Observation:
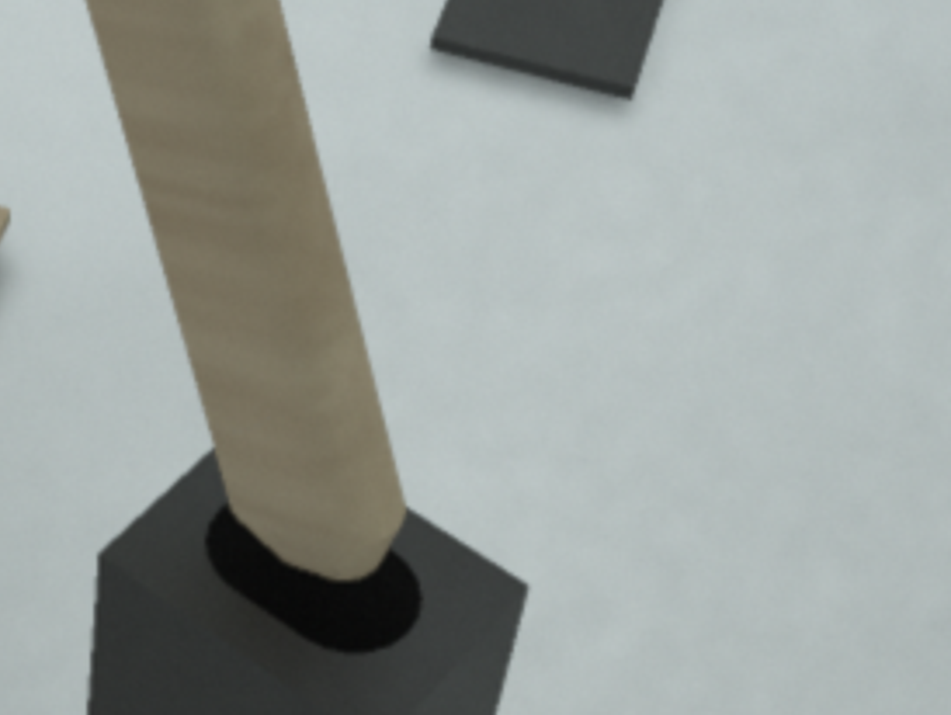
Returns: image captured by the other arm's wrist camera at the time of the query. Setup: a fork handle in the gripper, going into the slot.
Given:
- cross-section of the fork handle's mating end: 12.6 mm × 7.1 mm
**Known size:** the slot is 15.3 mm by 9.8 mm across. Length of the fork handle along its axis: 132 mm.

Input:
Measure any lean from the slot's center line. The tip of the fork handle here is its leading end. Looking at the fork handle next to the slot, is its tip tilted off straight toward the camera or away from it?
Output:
Its tip is tilted off toward the camera.

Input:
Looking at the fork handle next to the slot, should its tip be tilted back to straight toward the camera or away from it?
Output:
Its tip should be tilted back away from the camera.

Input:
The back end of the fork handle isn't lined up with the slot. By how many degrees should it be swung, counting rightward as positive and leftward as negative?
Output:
+19°

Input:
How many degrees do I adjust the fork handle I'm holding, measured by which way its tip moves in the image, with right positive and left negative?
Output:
-19°

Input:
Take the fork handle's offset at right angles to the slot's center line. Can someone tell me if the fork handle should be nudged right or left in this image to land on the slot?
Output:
It should be nudged left.

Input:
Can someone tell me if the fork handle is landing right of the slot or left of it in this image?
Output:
It's landing right of it.
